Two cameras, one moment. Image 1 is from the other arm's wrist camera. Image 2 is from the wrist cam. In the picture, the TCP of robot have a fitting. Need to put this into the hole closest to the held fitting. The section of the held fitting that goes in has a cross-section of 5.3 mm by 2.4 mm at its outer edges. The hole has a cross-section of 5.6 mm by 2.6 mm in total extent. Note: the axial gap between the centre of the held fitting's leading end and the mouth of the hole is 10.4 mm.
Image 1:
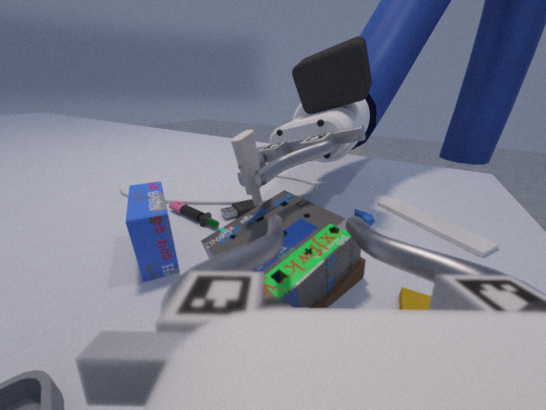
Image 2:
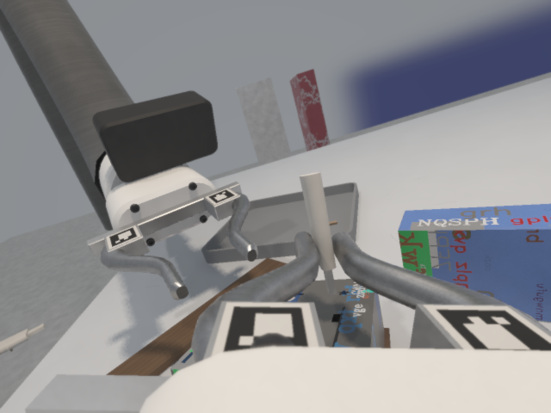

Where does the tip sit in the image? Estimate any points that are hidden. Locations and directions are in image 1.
[258, 204]
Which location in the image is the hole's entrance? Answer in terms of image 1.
[260, 219]
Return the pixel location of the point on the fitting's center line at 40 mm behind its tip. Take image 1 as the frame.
[243, 138]
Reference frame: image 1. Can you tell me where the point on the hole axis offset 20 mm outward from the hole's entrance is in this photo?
[253, 191]
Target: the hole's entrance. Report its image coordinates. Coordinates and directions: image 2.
[336, 317]
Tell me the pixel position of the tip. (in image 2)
[331, 292]
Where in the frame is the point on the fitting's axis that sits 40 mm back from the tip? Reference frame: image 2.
[310, 178]
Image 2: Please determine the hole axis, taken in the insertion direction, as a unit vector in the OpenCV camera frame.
[0.21, 0.97, 0.14]
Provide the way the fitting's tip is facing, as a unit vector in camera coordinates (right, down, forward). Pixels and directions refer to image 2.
[0.21, 0.97, 0.14]
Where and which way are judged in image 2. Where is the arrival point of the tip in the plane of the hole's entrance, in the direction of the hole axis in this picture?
[337, 320]
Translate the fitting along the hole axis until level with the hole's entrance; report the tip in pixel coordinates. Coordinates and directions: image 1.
[261, 217]
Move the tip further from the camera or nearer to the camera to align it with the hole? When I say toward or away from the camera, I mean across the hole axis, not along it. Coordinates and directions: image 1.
Nearer
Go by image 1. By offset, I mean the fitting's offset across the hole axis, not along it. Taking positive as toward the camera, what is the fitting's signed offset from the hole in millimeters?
-1.2 mm
